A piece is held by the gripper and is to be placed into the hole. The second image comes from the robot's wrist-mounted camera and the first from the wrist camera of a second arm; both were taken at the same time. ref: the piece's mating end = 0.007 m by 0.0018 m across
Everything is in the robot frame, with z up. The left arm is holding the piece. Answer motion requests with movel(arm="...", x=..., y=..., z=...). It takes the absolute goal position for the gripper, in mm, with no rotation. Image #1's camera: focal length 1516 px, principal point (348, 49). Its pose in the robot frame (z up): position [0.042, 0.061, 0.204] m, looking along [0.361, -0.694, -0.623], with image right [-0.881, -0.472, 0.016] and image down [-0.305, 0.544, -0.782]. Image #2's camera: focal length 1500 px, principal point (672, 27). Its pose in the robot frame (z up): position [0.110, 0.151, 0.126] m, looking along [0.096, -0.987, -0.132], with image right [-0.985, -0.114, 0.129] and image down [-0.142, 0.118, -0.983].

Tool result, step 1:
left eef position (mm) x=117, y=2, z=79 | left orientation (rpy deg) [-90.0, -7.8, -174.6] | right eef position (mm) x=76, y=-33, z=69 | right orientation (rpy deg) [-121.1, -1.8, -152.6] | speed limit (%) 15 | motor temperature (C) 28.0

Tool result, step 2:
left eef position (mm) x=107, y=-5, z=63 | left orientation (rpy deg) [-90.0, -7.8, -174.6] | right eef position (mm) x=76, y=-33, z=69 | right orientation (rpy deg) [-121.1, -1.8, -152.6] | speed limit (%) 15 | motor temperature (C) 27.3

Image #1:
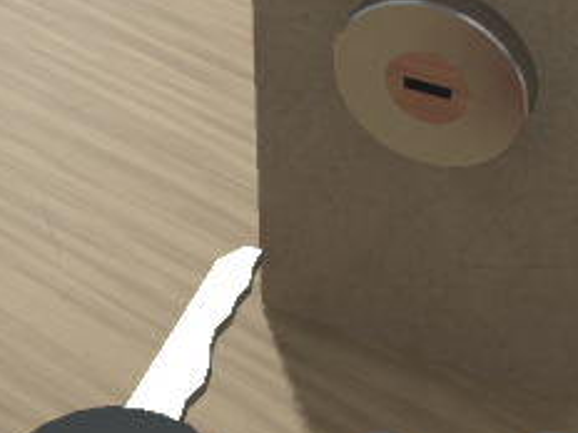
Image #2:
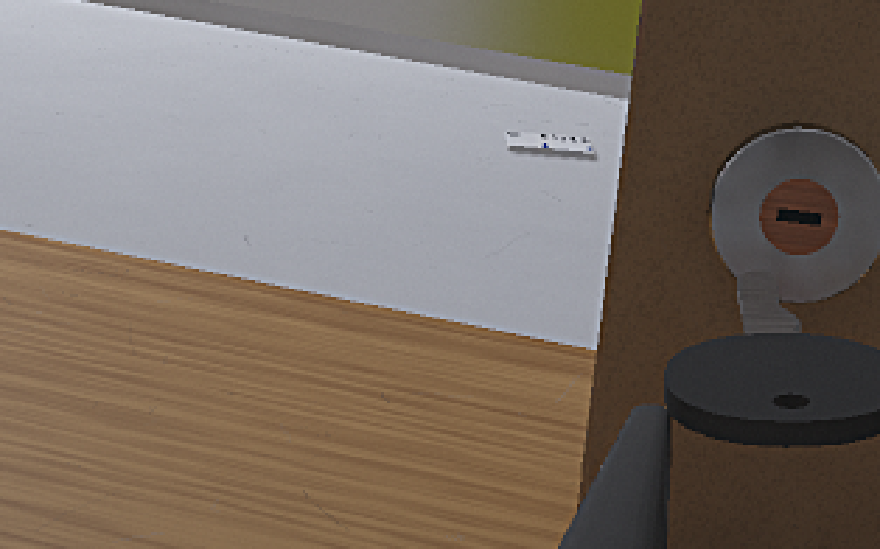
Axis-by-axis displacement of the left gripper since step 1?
x=-10, y=-7, z=-16
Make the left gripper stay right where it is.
movel(arm="left", x=107, y=-5, z=63)
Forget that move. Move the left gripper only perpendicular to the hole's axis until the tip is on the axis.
movel(arm="left", x=98, y=-6, z=62)
